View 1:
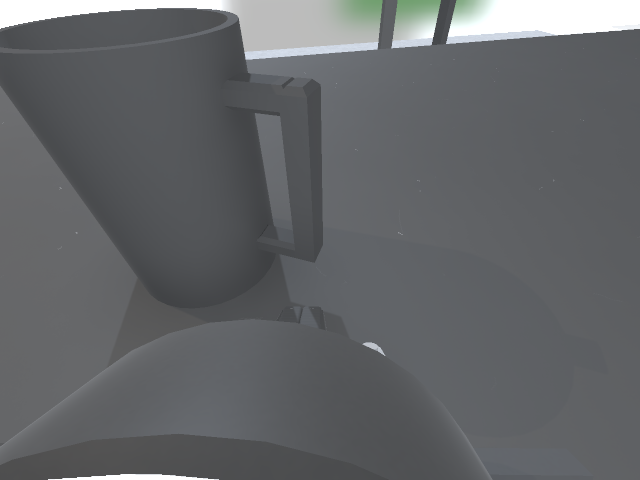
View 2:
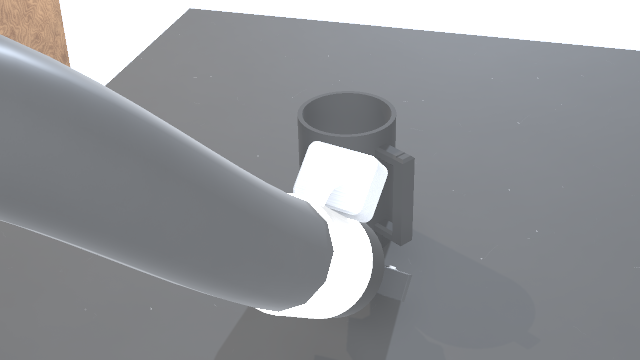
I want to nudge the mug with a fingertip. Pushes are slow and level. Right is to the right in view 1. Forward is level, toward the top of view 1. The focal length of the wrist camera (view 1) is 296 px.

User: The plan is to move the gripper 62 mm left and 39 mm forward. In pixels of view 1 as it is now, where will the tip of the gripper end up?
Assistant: (187, 257)

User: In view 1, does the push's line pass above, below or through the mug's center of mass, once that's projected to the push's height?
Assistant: Below it

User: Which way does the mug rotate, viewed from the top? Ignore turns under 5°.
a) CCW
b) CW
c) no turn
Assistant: b
